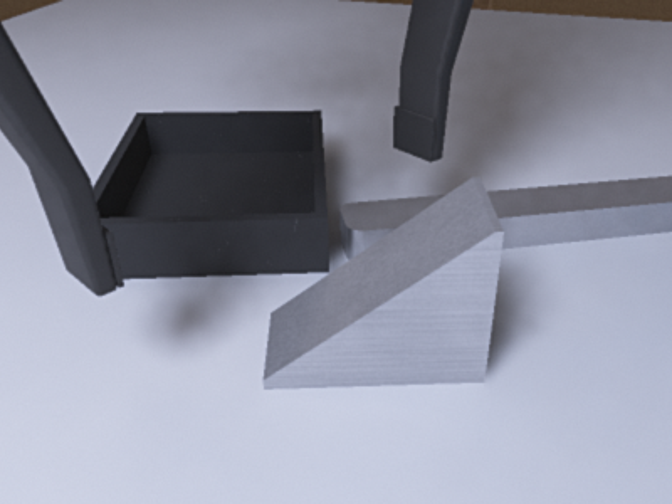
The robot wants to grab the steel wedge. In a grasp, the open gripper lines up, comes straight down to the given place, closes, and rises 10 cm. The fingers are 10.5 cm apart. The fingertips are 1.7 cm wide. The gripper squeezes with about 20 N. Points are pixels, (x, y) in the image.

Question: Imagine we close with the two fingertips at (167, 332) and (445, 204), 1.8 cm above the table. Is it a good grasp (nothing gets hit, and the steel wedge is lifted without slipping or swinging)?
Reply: No.
